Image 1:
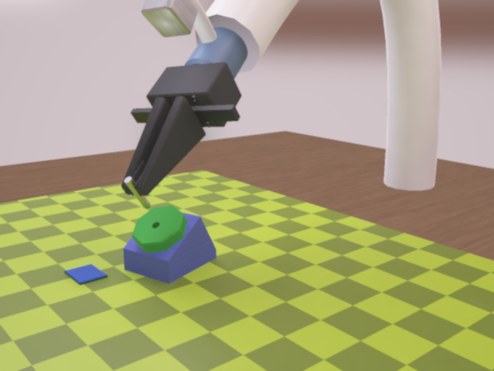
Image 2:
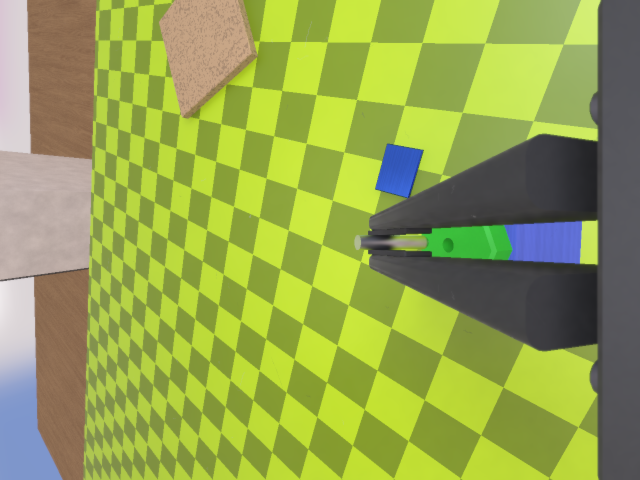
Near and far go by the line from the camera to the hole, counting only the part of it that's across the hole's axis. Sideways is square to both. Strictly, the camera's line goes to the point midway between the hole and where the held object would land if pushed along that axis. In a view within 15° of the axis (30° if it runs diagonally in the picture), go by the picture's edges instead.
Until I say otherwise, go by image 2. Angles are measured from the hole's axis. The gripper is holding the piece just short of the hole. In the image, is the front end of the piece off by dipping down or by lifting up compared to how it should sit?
down
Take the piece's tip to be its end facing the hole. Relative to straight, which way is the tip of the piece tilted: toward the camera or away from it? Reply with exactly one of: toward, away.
toward
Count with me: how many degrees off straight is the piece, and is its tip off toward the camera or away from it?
4 degrees, toward the camera.
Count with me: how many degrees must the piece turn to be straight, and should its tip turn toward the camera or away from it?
4 degrees, away from the camera.
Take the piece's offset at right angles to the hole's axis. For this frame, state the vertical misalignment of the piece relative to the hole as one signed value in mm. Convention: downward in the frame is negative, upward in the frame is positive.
+1.8 mm
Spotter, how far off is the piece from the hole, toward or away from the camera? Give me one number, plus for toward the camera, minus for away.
+4.1 mm
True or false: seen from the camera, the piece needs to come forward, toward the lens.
False
